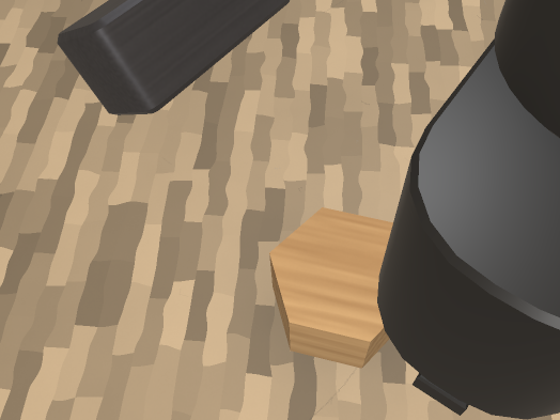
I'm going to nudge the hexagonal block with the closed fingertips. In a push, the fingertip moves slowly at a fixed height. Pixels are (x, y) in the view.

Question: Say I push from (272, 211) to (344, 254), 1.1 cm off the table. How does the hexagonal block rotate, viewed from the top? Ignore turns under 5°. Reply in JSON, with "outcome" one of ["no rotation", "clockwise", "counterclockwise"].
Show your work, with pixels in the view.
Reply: In the view, it goes mostly right.
The center of mass is at (341, 287). Projected to the push's height, it's at (341, 292).
The push's line passes above the center of mass.
Pushing right, above the center of mass, turns it clockwise.
Answer: {"outcome": "clockwise"}
